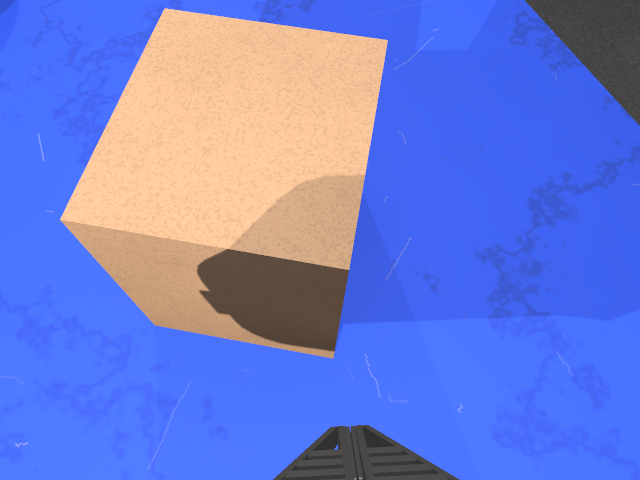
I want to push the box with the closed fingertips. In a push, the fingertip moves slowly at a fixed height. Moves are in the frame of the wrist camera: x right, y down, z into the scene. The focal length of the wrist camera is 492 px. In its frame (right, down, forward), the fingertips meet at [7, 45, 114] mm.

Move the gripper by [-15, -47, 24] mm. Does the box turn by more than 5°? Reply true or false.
true

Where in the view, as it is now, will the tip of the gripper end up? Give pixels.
[292, 233]

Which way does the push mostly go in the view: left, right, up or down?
up

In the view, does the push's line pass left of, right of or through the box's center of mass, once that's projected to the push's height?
Right of it

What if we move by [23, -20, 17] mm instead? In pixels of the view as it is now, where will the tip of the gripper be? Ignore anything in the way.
[430, 336]

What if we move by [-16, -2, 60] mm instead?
[295, 362]

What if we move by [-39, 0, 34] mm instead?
[213, 389]

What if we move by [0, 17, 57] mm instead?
[339, 419]

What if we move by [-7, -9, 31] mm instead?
[318, 363]

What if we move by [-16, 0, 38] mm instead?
[291, 385]

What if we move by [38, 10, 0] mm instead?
[513, 479]

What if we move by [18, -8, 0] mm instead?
[428, 400]
